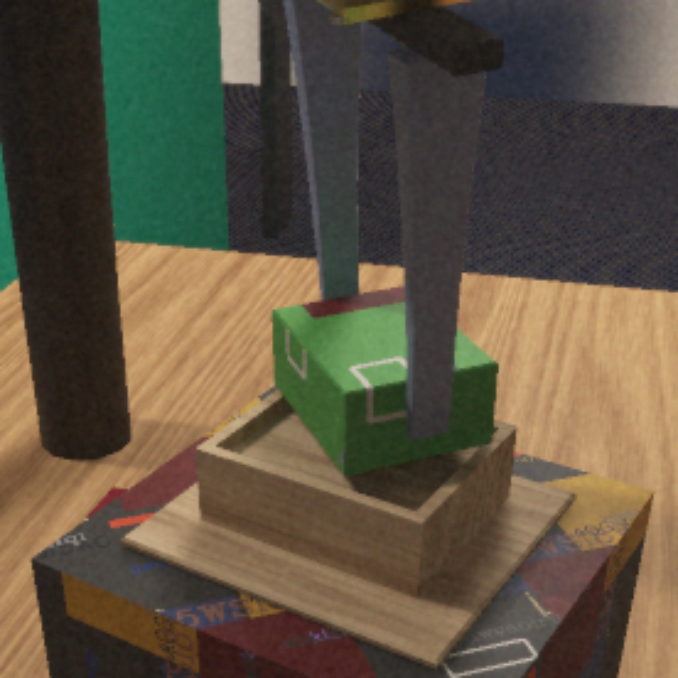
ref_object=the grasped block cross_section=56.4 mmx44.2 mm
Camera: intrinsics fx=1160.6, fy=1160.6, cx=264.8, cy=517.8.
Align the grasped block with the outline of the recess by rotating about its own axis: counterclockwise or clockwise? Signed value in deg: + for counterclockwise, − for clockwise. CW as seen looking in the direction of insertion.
+37
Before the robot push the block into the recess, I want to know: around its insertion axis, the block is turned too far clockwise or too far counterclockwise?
Too far clockwise
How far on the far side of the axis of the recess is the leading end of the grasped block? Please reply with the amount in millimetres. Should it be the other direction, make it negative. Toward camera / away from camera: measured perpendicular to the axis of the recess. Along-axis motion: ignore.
+12.3
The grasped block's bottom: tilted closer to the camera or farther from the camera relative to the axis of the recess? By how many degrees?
farther, 1°
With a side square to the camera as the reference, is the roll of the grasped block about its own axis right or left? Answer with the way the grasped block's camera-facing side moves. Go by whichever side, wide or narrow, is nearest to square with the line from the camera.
right
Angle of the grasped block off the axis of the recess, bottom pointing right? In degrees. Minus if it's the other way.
+1
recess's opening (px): (358, 437)
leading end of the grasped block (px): (377, 413)
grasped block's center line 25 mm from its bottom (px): (379, 336)
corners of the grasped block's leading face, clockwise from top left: (277, 386), (405, 360), (488, 444), (345, 476)
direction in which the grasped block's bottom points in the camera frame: [0.04, 0.82, 0.57]
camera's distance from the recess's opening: 33.2 cm
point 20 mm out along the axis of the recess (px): (360, 373)
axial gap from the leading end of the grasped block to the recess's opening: 0.9 mm
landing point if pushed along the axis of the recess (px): (377, 416)
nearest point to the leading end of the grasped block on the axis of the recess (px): (358, 434)
